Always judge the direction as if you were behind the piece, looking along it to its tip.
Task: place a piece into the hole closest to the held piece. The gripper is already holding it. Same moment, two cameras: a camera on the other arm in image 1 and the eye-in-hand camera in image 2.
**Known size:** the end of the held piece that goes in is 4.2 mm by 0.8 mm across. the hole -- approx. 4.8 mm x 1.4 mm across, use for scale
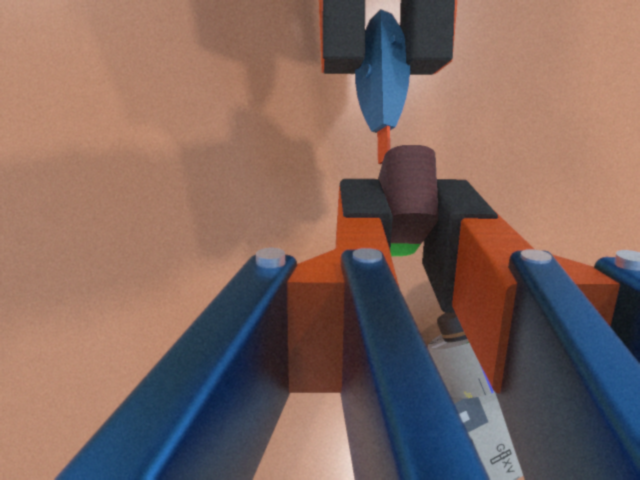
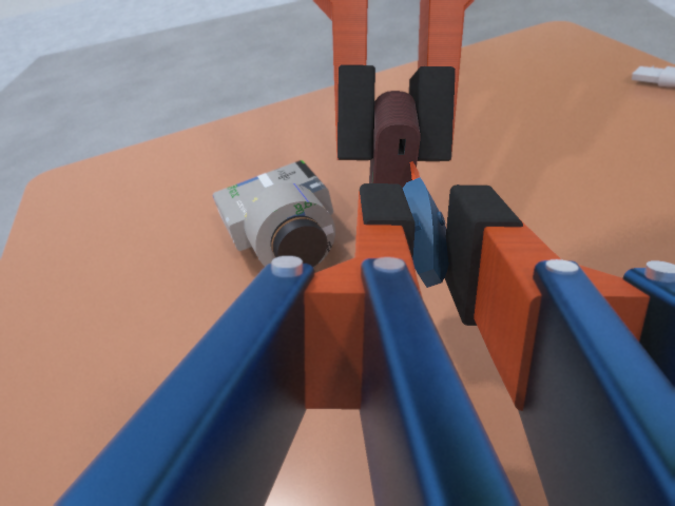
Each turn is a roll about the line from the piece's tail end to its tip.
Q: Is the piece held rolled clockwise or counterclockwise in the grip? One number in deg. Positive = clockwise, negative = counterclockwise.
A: -29
